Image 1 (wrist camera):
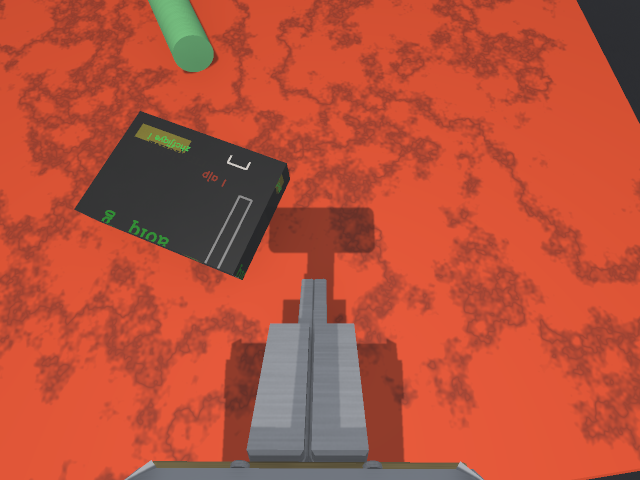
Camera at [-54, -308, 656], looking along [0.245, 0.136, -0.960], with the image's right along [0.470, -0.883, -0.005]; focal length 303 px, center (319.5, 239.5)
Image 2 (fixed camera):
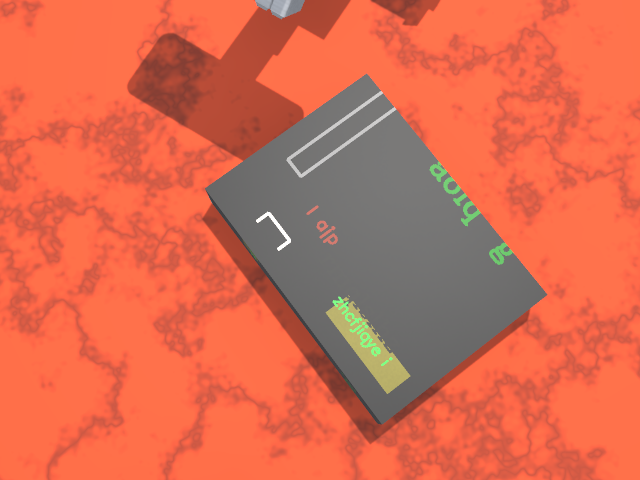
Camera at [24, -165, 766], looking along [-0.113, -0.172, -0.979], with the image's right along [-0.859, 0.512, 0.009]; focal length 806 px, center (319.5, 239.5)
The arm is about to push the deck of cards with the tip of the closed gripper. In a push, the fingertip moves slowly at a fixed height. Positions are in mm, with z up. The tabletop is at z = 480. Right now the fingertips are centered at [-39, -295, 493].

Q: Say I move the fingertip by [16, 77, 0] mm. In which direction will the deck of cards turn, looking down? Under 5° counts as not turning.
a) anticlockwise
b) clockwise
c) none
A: c

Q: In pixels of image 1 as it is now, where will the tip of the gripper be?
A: [211, 202]
